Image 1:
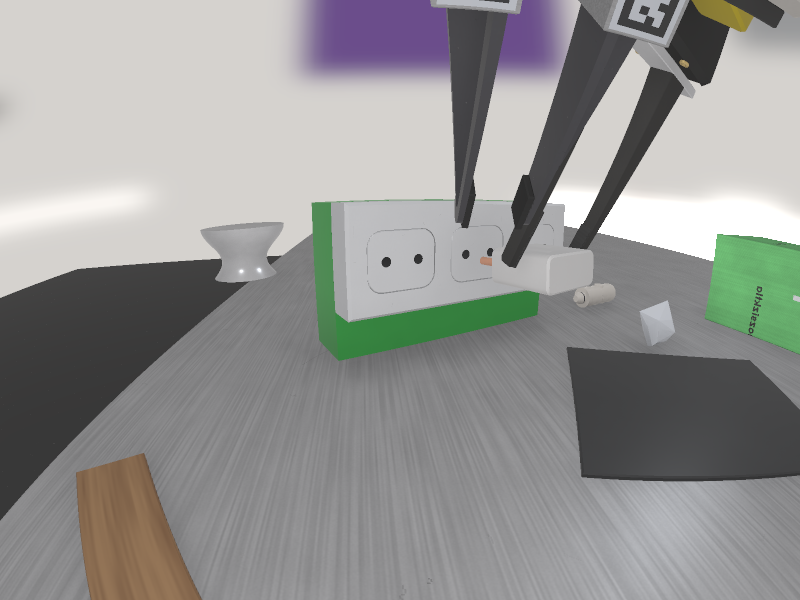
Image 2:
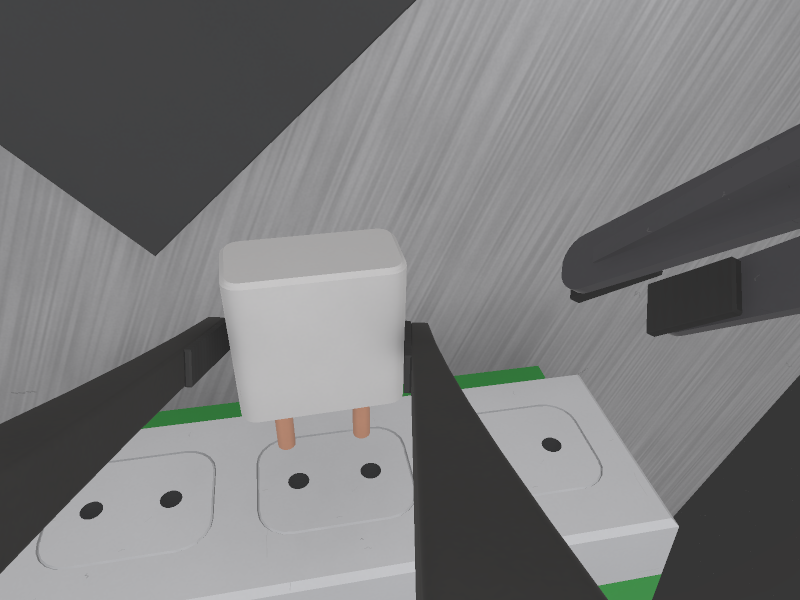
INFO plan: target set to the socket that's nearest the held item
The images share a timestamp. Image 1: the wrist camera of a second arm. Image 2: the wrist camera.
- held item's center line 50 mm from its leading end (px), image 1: [564, 270]
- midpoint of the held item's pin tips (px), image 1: [494, 258]
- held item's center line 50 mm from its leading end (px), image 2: [313, 274]
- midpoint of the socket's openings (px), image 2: [335, 475]
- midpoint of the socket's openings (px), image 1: [478, 253]
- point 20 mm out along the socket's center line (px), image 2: [331, 419]
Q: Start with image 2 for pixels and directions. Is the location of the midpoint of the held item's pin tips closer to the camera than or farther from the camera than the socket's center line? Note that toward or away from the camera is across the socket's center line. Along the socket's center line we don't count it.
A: farther
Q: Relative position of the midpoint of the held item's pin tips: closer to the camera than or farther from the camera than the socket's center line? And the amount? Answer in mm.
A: farther, 1 mm
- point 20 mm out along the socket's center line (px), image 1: [501, 258]
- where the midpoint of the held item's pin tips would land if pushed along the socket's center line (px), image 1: [480, 255]
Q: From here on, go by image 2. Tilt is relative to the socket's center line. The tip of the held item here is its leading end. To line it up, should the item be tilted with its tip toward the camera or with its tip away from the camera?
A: Tilt it 3° with its tip toward the camera.
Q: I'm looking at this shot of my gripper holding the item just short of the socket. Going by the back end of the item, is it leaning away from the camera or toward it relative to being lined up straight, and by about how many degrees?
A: Toward the camera, 3°
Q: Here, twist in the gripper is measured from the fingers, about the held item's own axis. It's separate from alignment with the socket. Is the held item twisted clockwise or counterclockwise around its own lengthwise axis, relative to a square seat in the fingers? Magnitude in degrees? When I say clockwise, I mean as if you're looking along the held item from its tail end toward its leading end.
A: counterclockwise, 14°
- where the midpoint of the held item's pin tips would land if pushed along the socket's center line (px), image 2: [327, 472]
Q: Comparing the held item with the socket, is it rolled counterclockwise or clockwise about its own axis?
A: counterclockwise
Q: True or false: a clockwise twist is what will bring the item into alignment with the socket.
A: True
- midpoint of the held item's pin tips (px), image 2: [324, 438]
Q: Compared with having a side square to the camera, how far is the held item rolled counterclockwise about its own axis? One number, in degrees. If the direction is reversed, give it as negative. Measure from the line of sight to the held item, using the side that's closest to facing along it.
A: 4
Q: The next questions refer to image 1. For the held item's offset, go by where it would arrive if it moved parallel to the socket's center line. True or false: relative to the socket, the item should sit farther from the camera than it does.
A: False
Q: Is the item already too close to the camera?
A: No
